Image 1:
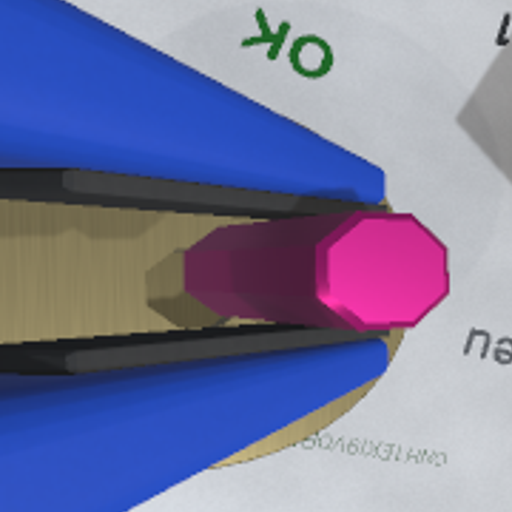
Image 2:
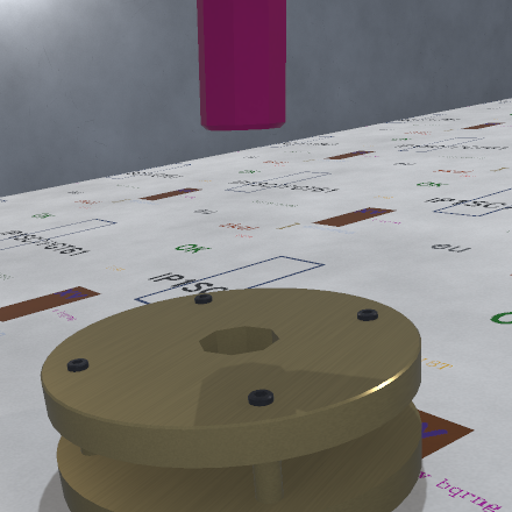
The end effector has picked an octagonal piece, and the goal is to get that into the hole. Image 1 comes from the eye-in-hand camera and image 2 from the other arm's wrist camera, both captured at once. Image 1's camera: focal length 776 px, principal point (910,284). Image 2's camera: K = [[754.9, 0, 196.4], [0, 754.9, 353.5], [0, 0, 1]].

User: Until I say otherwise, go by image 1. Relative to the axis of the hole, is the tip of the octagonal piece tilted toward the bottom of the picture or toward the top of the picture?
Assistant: up
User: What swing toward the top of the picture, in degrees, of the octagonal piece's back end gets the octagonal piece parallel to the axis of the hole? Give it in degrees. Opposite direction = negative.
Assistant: 4
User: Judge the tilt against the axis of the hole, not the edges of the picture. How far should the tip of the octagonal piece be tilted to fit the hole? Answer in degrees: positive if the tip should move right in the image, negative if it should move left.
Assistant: -2°
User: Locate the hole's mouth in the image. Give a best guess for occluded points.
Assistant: (199,288)
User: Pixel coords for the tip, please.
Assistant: (240,271)
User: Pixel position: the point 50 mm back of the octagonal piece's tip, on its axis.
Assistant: (362,271)
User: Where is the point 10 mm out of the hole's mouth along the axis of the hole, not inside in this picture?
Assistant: (216,285)
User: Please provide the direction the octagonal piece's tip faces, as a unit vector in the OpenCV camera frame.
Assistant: [-0.82, -0.01, 0.58]
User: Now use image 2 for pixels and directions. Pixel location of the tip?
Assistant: (242,128)
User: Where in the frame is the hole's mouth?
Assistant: (238,339)
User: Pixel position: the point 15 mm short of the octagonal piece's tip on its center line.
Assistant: (241,41)
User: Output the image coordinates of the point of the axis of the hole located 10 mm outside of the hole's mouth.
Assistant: (234,294)
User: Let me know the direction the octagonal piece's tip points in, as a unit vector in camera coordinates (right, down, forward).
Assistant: [0.04, 0.95, 0.32]
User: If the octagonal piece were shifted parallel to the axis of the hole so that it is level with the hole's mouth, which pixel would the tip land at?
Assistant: (261,343)
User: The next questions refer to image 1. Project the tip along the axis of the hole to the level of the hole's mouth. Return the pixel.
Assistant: (162,287)
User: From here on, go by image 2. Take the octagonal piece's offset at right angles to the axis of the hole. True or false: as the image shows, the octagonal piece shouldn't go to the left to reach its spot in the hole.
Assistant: False
